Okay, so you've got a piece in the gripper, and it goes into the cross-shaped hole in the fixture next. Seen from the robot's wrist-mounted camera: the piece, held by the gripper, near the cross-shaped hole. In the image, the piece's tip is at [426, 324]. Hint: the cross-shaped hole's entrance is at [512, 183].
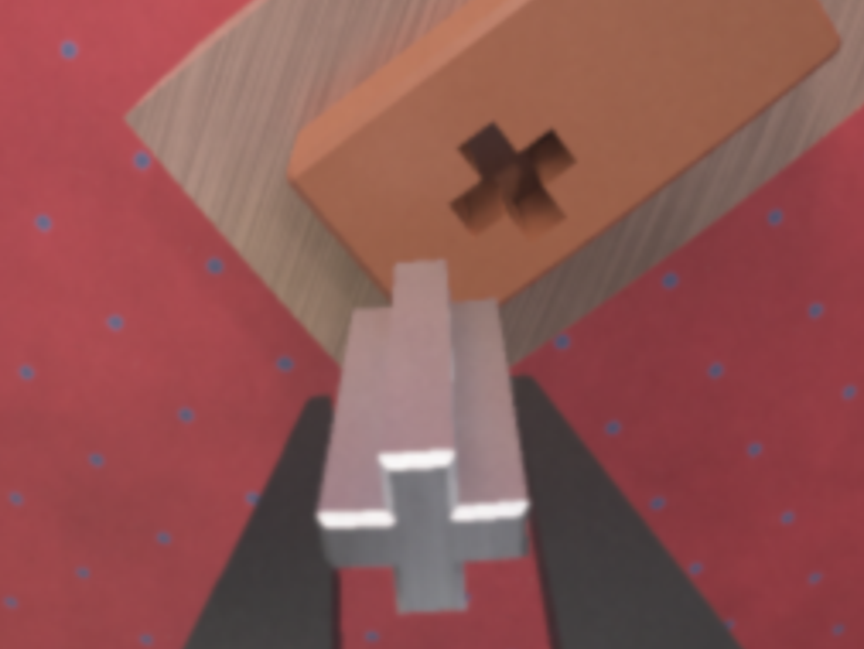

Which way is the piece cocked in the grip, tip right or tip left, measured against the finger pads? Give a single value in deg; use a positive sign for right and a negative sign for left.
3

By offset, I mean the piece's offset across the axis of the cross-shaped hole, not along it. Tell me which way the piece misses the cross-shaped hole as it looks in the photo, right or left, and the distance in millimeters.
Left, 18.6 millimeters

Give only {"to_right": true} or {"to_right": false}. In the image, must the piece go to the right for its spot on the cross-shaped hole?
{"to_right": true}

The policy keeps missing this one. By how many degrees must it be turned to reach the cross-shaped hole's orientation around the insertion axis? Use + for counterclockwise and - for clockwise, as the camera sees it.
32°

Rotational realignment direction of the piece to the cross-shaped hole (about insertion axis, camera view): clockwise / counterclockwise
counterclockwise

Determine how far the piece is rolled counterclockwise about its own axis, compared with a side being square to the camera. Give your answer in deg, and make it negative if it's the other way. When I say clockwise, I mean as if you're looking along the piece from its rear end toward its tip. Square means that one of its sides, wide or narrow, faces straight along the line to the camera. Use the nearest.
5

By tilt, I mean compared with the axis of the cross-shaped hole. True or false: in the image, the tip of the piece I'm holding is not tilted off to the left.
True

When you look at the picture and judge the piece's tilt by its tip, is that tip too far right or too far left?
The tip is too far right.

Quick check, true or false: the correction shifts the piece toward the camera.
True

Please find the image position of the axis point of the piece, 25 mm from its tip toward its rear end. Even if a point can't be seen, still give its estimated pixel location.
[426, 409]

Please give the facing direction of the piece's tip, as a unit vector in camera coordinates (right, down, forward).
[0.06, -0.24, 0.97]

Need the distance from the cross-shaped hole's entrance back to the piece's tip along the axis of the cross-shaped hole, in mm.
20.6

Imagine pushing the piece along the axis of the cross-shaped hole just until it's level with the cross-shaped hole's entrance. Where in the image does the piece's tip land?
[420, 270]
